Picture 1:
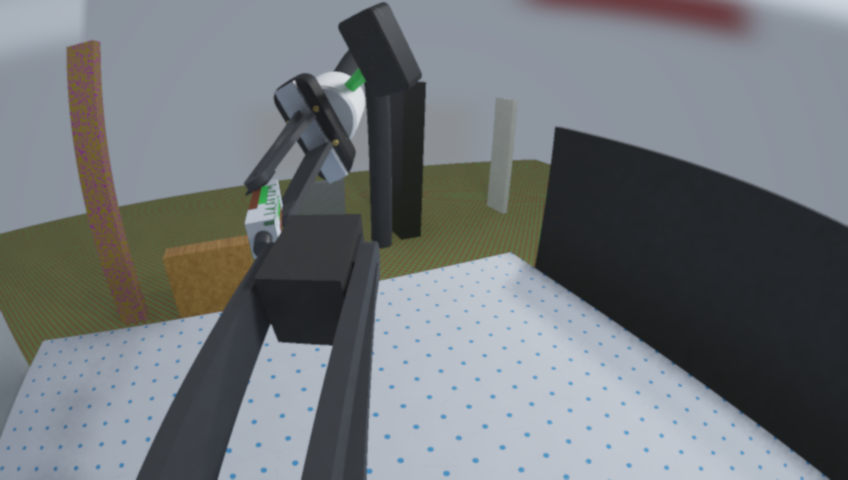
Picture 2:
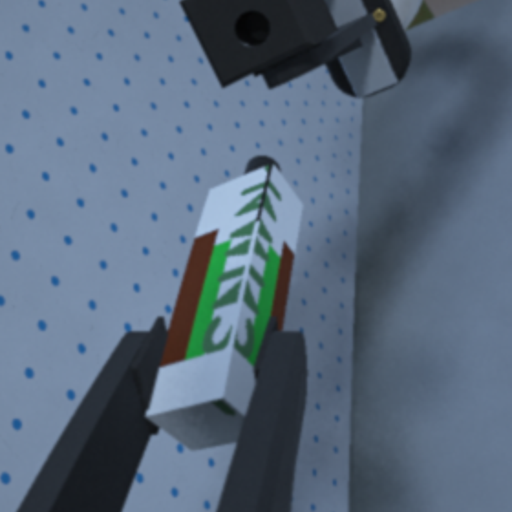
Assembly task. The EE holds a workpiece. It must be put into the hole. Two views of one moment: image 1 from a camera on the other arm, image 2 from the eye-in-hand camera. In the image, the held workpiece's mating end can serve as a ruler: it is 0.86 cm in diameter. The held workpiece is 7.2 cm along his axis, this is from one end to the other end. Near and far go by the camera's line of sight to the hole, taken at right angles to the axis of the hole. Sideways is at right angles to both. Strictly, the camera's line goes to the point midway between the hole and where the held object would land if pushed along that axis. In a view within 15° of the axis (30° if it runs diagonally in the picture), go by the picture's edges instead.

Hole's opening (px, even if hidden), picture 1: (325, 241)
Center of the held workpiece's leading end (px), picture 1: (262, 250)
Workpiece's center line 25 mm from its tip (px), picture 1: (264, 226)
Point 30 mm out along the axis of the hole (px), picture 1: (341, 203)
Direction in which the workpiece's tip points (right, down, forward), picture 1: [0.33, 0.44, -0.84]
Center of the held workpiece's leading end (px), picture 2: (263, 168)
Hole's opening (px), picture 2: (252, 28)
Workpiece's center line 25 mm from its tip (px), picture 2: (246, 238)
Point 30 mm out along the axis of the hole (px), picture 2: (212, 44)
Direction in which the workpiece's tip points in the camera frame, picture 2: [0.01, -0.79, 0.61]
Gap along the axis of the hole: 9.1 mm
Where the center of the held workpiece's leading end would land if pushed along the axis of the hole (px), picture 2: (272, 157)
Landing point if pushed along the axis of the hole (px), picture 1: (254, 262)
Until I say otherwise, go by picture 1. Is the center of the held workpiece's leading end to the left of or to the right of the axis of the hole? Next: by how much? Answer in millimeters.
Left, 20.8 mm
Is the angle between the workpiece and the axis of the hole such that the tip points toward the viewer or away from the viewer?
Toward
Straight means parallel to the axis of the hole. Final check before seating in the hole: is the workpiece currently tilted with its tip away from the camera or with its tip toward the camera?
It is tilted with its tip 16° toward the camera.
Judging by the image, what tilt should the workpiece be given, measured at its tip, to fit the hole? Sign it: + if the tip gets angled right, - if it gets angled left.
-13°
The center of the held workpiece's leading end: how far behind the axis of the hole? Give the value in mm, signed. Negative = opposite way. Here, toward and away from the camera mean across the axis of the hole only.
27.0
